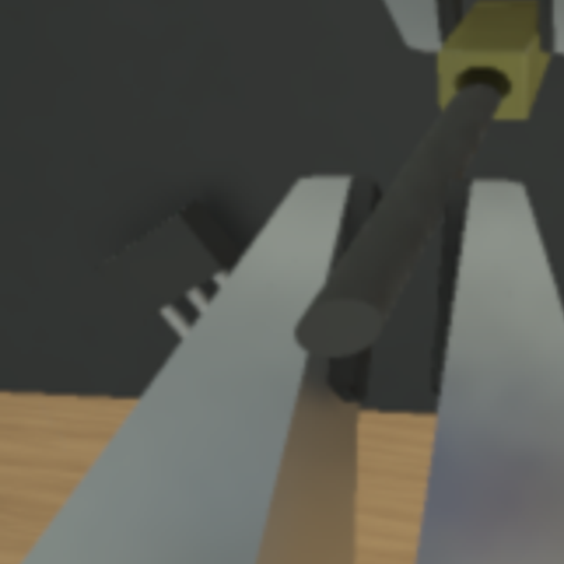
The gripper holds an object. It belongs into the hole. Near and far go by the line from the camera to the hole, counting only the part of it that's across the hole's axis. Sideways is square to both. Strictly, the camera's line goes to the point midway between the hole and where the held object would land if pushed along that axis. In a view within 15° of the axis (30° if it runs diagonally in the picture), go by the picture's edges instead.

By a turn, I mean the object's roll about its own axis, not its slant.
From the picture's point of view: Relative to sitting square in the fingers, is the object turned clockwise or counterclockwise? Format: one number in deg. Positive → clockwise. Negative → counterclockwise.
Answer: -22

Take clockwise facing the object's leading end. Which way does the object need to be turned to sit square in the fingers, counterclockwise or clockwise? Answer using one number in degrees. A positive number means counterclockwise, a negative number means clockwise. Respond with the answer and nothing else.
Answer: 22

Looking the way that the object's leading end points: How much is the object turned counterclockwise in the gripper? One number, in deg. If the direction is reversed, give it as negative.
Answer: 22

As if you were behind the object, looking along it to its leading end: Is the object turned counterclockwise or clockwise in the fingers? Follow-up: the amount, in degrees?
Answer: 22° counterclockwise
